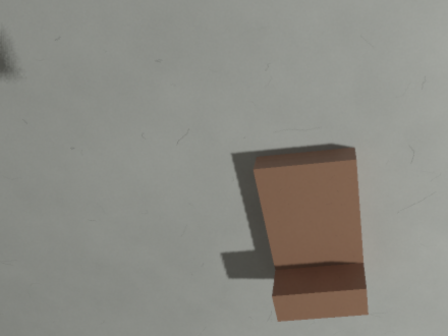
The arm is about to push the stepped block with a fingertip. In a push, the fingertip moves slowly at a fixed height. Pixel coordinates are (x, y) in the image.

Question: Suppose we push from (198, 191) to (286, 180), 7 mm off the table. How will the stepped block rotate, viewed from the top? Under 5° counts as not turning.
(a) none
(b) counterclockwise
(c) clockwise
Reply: c
